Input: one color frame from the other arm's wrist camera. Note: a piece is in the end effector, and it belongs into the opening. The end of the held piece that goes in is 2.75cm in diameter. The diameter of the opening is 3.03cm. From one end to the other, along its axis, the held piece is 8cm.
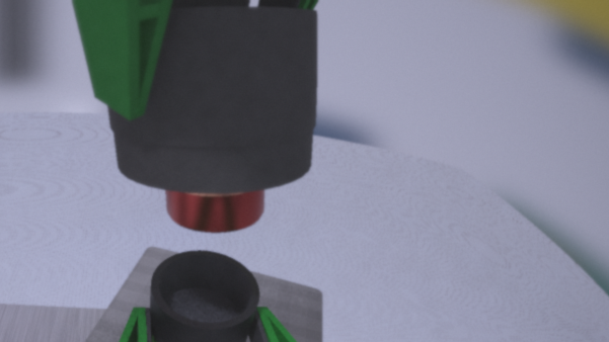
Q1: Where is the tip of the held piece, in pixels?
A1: [215, 211]
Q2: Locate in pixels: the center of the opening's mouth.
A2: [205, 286]
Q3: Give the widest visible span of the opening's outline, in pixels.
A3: 94 px
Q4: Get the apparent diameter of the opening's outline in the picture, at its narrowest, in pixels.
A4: 66 px
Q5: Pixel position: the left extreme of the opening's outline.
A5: [159, 278]
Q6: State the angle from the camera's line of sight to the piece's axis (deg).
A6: 64.4 degrees
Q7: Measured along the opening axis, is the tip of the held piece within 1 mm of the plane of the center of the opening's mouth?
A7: No
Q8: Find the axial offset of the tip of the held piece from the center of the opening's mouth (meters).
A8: 0.028 m
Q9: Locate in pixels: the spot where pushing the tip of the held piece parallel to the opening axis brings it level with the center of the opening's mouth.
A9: [204, 280]
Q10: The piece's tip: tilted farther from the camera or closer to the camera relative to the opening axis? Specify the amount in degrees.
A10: Closer, 8.8 degrees
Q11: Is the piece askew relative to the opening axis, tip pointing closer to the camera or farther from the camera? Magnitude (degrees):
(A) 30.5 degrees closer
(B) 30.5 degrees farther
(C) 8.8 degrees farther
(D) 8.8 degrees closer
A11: D
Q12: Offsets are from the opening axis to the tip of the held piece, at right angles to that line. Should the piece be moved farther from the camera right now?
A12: No
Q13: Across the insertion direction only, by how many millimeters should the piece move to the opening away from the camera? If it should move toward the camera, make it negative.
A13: -2 mm
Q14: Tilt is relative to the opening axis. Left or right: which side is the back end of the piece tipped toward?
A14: Left
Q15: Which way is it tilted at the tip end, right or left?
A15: right
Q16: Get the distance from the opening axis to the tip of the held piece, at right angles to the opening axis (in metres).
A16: 0.003 m
